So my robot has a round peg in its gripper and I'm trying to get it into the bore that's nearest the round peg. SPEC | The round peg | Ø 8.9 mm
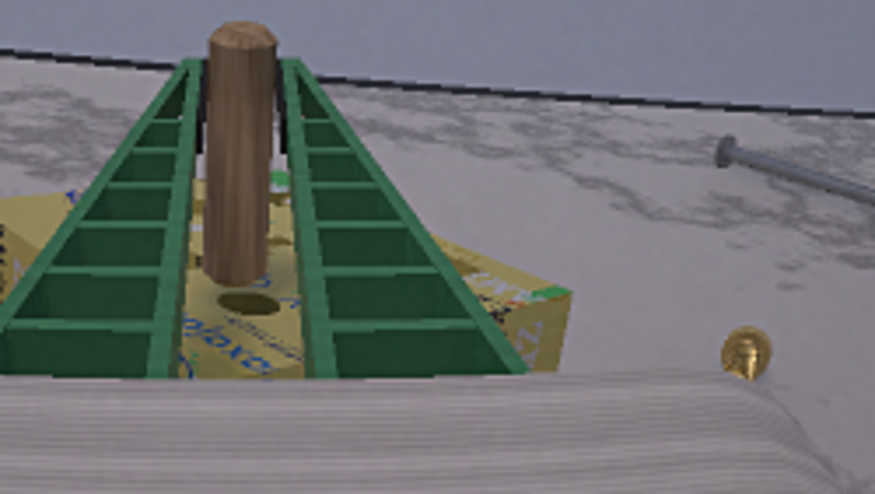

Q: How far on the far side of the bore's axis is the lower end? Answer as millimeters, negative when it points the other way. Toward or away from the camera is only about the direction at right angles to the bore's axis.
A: -3.2
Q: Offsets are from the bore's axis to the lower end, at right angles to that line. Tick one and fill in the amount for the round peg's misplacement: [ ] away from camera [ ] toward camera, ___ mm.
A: Toward camera, 3.2 mm
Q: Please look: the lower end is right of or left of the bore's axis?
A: Left
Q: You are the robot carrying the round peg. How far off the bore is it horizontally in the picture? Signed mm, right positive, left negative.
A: -2.5 mm
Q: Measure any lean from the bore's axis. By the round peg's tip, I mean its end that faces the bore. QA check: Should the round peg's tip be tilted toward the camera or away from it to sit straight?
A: The tip should be tilted 6° toward the camera.
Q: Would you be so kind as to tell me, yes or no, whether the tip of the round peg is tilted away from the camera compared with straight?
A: Yes
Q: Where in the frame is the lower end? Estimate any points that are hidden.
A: (234, 278)
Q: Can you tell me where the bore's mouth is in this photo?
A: (248, 303)
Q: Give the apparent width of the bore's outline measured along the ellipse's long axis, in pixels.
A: 64
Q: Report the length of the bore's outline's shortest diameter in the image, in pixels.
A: 23
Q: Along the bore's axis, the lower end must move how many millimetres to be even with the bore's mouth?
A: 4.7 mm
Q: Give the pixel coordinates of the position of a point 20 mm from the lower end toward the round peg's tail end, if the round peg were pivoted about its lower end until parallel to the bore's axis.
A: (250, 139)
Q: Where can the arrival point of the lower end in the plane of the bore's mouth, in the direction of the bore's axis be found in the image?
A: (230, 309)
